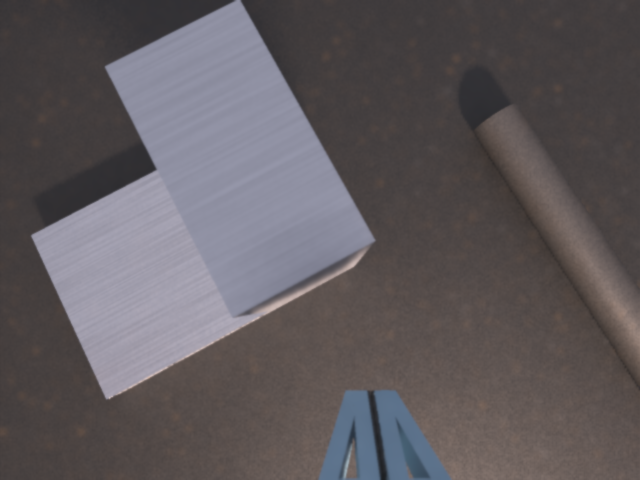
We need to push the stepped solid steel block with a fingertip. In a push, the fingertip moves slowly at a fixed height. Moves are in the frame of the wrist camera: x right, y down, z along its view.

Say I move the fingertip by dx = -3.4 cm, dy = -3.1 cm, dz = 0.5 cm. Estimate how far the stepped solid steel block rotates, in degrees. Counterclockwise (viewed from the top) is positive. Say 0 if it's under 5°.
-13
